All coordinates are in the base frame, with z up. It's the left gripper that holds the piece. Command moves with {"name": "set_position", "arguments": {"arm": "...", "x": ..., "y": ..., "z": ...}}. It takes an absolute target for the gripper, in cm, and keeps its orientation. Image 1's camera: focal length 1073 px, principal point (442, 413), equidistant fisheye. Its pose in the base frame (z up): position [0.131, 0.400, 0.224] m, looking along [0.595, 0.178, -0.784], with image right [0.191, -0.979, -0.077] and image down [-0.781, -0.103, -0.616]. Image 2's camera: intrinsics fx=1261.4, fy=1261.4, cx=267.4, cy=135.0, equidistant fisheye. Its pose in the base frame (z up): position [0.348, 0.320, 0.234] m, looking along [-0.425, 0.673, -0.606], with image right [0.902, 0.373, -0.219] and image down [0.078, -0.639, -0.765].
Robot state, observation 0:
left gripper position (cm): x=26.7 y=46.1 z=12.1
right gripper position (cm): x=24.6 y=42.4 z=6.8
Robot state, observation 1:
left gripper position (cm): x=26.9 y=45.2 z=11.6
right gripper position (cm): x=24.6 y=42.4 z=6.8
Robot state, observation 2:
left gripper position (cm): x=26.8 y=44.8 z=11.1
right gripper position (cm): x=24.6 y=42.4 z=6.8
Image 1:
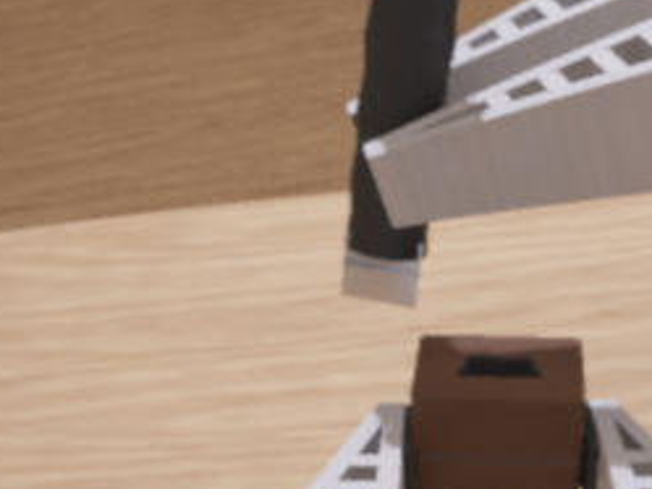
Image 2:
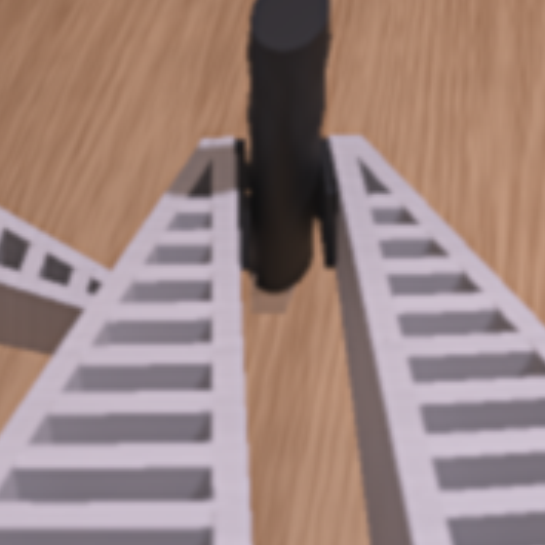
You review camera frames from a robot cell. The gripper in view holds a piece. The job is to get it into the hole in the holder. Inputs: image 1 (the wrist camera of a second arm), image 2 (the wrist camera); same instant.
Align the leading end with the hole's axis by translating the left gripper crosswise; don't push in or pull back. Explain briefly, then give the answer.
Now at x=26.8 y=44.8 z=11.1
Move by x=-1.4 y=-2.4 z=0.4
x: 26.8 - 1.4 = 25.4
y: 44.8 - 2.4 = 42.4
z: 11.1 + 0.4 = 11.5
Final answer: {"name": "set_position", "arguments": {"arm": "left", "x": 25.4, "y": 42.4, "z": 11.5}}
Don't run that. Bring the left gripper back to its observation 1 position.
{"name": "set_position", "arguments": {"arm": "left", "x": 26.9, "y": 45.2, "z": 11.6}}
